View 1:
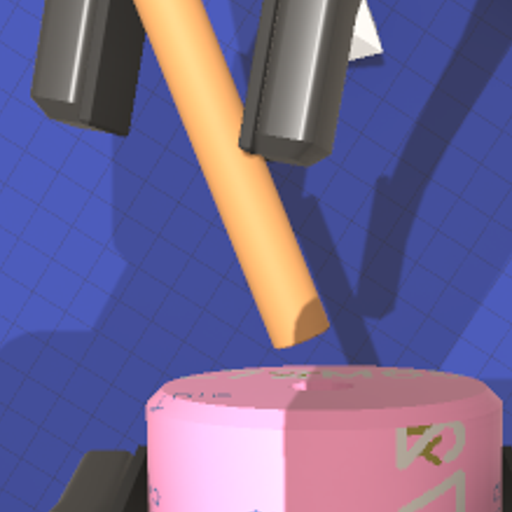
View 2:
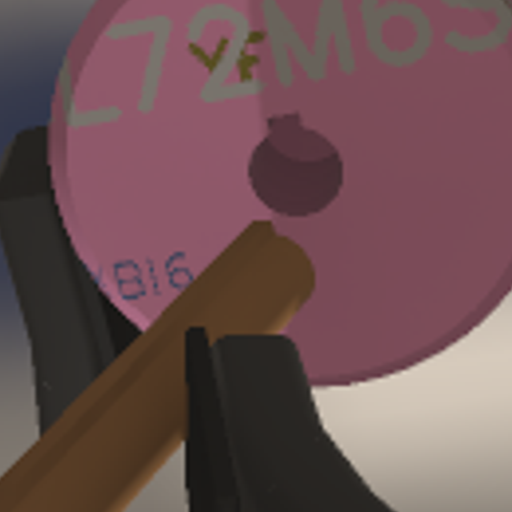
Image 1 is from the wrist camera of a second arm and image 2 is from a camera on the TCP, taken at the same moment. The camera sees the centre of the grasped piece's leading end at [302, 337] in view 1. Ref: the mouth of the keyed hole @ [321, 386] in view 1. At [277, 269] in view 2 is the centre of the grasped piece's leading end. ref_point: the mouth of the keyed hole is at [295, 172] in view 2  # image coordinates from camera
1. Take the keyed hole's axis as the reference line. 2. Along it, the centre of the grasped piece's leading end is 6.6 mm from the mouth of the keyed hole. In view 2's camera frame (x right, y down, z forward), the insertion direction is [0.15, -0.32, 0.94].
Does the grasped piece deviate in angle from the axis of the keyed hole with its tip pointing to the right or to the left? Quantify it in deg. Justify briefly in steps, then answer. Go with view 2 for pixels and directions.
Tip at [277, 269]
30 mm back along its center line: [106, 455]
If it were straight, that would be at [244, 426]
The difference has a component of 131.4 px to the left
At about 14.04 px/mm, that's 131.4 / 14.04 = 9.4 mm
Its tail end leans asin(9.4 / 30) = 18° that way, so its tip points to the right
Answer: Right, 18°
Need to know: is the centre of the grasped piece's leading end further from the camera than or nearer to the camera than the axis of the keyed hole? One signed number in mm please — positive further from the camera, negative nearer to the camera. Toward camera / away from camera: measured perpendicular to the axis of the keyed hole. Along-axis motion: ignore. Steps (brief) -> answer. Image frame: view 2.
View 2: tip at [277, 269], keyed hole at [295, 172]
View 1: tip at [302, 337], keyed hole at [321, 386]
Let g be the gap along the axis, d the offset away from view 2's camera, and s the offset to the right in view 2
s ≈ 0.2 mm
In view 2 it looks 8.3 mm out along the axis: 0.33 g + 0.94 d = 8.3
In view 1 it looks 5.7 mm out along the axis: 0.99 g - 0.13 d - 0.05 s = 5.7
Solving: g = 6.6 mm, d = 6.5 mm
Answer: +6.5
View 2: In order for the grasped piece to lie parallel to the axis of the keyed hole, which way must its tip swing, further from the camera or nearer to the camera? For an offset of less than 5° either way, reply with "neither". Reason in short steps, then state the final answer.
Tip at [277, 269]
30 mm back along its center line: [106, 455]
If it were straight, that would be at [244, 426]
The difference has a component of 72.0 px further from the camera
At about 12.58 px/mm, that's 72.0 / 12.58 = 5.7 mm
Its tail end leans asin(5.7 / 30) = 11° that way, so its tip points nearer to the camera
Answer: Further
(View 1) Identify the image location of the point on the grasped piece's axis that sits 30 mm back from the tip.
[205, 95]
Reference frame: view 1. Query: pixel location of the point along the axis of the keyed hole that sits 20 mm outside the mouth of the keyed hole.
[321, 222]
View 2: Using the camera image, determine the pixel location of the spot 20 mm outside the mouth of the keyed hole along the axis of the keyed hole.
[278, 256]
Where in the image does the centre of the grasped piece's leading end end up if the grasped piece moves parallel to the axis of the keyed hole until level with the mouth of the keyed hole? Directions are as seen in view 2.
[283, 241]
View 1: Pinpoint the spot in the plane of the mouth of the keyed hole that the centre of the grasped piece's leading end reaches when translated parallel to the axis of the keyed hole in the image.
[302, 393]
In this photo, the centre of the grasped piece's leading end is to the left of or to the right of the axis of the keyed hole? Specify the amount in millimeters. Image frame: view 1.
Left, 2.3 mm
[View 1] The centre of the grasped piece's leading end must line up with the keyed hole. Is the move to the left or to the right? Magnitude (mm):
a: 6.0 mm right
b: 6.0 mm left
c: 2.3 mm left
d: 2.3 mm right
d
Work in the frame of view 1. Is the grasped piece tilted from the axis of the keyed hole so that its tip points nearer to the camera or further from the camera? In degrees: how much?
Further, 4°
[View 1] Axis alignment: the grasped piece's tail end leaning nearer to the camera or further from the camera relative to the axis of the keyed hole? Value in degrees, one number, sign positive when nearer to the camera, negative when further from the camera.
+4
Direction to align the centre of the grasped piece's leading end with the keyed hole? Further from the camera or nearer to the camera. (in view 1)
Further
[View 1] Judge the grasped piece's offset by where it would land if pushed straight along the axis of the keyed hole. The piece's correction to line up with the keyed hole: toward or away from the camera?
Away
